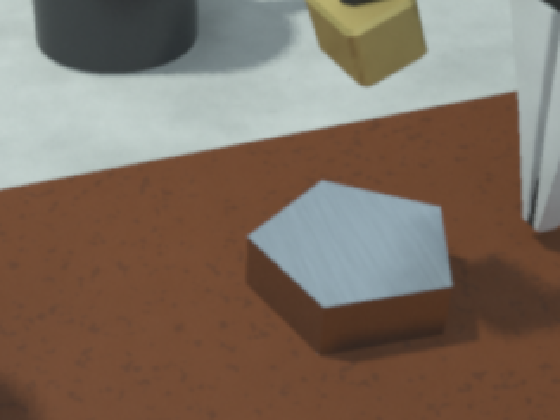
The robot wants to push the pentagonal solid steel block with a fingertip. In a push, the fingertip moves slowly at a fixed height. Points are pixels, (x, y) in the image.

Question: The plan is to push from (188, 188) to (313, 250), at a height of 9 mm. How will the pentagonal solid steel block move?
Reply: It slides along with almost no turn.
